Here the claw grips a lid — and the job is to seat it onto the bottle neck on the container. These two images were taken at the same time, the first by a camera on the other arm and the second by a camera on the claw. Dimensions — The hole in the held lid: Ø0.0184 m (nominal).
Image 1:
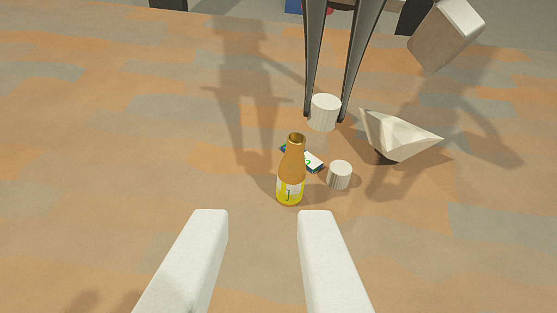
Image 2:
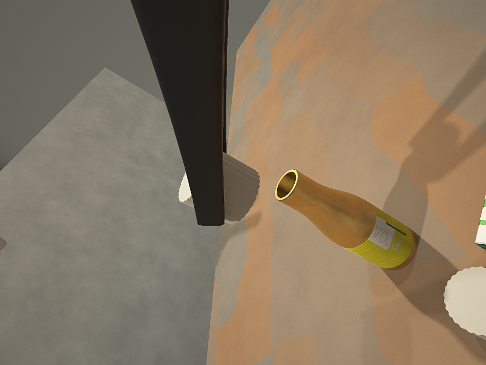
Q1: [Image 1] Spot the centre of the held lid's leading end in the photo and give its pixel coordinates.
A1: (320, 123)

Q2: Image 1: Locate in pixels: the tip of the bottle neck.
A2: (296, 137)

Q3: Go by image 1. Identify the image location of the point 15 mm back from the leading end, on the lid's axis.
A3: (324, 108)

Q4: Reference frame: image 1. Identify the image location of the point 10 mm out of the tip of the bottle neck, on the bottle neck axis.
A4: (297, 129)

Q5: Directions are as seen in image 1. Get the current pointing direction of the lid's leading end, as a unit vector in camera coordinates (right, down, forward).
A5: [-0.13, 0.74, 0.66]

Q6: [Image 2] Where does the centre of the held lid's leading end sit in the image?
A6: (241, 196)

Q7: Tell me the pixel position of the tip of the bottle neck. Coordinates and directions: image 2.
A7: (286, 184)

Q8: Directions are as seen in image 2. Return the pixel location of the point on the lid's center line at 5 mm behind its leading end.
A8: (231, 191)

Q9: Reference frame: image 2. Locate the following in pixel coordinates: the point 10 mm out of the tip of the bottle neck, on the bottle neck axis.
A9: (269, 174)

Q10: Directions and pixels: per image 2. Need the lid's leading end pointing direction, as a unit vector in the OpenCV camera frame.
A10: [0.80, 0.43, 0.42]

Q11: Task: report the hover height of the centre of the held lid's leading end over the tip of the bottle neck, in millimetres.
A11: 22.3

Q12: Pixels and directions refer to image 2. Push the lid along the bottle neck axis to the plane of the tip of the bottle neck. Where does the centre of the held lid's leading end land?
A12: (283, 218)

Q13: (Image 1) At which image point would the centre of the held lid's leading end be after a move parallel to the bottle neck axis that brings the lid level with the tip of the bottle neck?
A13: (317, 143)

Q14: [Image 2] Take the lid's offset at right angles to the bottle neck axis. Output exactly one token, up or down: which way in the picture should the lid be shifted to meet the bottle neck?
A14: up

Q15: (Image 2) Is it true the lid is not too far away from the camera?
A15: Yes

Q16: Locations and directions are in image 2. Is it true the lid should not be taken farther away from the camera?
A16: No

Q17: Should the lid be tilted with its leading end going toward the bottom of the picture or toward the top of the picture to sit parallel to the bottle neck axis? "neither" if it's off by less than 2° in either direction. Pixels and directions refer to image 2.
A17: neither

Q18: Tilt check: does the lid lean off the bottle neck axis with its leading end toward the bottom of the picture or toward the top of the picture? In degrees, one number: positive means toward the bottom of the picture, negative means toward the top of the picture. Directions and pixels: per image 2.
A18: 0

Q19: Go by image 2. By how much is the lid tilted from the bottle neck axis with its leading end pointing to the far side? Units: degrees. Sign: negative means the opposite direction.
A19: 4

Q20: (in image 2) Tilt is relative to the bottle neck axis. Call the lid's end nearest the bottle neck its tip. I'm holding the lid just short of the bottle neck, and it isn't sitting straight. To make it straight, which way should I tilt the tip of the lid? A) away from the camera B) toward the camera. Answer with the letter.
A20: B

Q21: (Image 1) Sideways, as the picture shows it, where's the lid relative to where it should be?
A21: Too far right
